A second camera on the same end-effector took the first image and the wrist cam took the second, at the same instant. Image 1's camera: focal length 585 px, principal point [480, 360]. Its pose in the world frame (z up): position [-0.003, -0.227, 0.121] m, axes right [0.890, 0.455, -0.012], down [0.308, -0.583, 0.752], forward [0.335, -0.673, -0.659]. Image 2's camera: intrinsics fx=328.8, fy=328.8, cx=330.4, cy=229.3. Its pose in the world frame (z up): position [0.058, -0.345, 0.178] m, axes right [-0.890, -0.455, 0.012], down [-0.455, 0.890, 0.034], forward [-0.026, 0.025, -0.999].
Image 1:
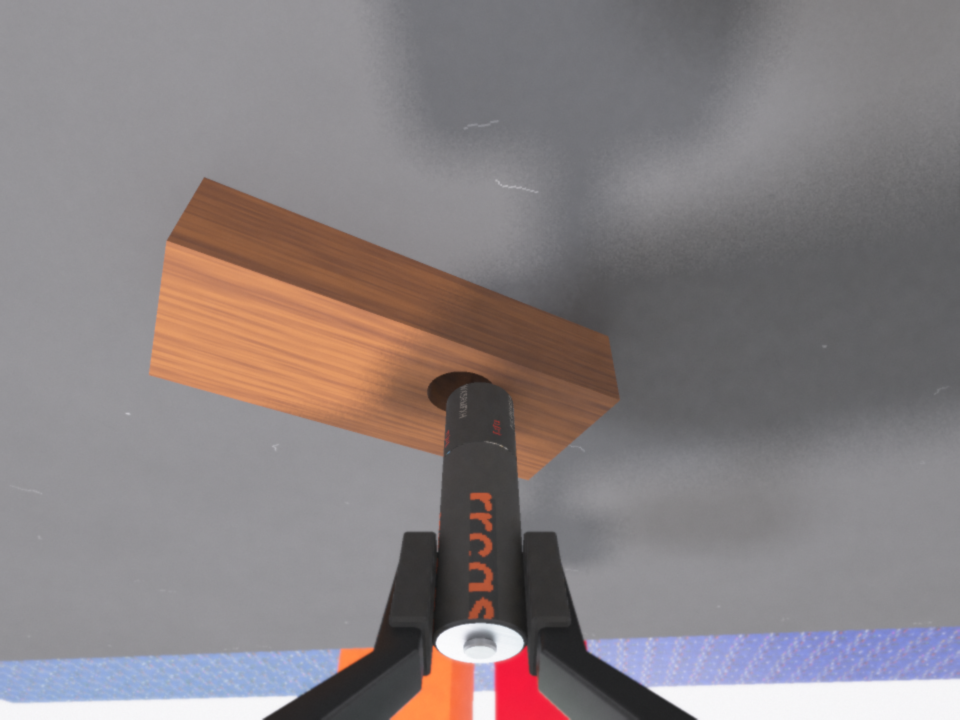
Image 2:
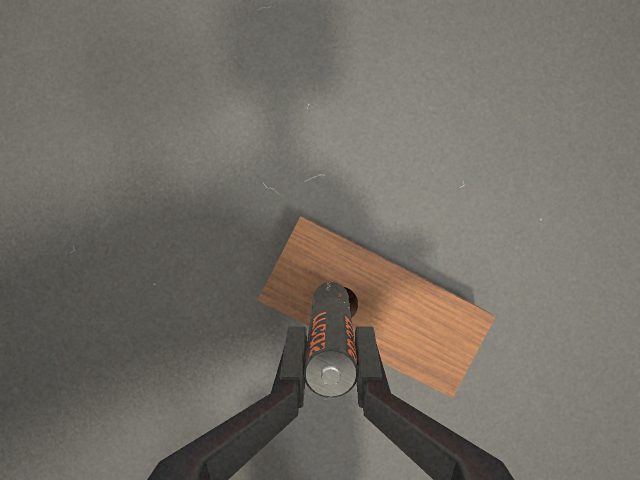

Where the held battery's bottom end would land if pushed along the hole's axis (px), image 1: [480, 401]

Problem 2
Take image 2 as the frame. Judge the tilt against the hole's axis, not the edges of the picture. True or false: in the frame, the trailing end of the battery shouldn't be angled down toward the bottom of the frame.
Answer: True
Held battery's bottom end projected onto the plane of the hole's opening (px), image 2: [330, 297]

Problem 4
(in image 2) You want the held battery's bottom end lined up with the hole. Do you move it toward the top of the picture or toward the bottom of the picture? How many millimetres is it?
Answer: Down, 2.7 mm

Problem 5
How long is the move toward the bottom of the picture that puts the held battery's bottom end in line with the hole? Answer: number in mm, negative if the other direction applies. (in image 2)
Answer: 2.7
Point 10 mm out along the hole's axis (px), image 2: [341, 311]
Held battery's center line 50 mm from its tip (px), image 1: [479, 644]
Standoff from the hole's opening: 1.1 mm
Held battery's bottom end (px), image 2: [330, 298]
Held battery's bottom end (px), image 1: [479, 405]
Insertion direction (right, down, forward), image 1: [0.01, -0.75, 0.66]
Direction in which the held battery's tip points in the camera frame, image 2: [0.00, -0.18, 0.98]
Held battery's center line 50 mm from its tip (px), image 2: [330, 373]

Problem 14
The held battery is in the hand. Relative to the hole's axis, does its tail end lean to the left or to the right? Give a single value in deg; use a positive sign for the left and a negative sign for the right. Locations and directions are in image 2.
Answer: 1

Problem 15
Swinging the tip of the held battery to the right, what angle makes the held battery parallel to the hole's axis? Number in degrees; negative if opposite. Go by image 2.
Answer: -1
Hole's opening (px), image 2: [340, 304]
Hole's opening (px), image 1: [461, 393]

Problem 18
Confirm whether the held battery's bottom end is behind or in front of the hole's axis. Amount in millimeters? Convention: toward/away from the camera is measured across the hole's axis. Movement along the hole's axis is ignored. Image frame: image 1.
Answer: Behind, 2.6 mm

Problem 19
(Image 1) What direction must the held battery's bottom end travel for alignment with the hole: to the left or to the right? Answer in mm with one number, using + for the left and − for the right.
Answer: 3.9

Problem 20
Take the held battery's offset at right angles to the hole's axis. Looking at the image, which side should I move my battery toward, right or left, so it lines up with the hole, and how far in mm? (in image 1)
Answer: Left, 3.9 mm
